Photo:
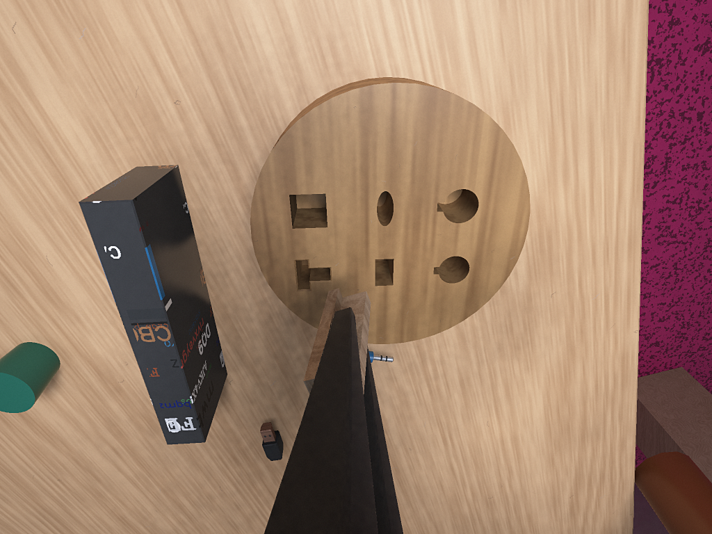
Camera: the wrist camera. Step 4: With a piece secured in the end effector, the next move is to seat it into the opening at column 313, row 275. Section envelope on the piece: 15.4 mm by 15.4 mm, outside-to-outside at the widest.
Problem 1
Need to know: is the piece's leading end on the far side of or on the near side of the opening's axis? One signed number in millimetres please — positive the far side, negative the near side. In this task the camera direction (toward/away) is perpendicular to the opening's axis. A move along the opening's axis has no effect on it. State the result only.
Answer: -5
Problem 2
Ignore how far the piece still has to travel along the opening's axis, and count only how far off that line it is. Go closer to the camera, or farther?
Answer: Farther.
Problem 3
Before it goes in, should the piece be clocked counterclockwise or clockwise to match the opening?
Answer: clockwise
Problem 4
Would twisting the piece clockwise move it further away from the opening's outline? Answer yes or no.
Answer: No
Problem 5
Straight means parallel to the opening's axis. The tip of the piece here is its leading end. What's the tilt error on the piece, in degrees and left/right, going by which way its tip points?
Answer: 7° right
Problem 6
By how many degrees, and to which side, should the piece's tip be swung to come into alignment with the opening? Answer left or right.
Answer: 7 degrees, left
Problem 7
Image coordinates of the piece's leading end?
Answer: (351,301)
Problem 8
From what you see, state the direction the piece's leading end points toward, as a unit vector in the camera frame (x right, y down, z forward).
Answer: [0.07, -0.41, 0.91]
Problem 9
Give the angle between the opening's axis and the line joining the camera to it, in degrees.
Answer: 29 deg
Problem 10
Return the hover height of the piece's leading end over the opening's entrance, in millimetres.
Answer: 31 mm
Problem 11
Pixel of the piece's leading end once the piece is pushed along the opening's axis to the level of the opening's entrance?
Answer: (349,267)
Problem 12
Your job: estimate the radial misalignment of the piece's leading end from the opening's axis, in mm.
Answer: 18 mm
